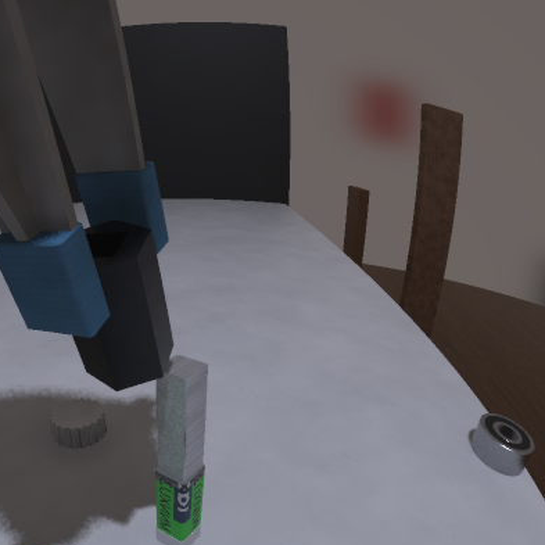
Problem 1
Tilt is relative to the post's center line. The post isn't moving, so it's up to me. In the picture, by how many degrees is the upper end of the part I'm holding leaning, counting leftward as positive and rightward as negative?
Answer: 8°

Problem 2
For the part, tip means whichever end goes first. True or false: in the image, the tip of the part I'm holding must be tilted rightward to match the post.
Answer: False

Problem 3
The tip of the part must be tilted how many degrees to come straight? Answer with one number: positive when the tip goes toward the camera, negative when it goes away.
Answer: +17°

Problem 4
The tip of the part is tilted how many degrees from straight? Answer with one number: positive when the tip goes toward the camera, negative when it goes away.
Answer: -17°

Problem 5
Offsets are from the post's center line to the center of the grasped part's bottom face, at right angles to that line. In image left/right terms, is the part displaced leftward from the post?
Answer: Yes

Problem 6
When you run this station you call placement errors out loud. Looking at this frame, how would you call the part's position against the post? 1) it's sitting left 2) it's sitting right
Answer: 1

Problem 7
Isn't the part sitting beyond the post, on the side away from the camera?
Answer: No

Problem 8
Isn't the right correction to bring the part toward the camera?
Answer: No

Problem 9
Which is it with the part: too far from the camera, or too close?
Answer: Too close to the camera, 3 mm.

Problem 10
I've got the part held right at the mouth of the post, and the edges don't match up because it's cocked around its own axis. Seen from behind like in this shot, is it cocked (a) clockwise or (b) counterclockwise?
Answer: b

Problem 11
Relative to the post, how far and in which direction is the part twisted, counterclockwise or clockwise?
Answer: It's twisted 22° counterclockwise.
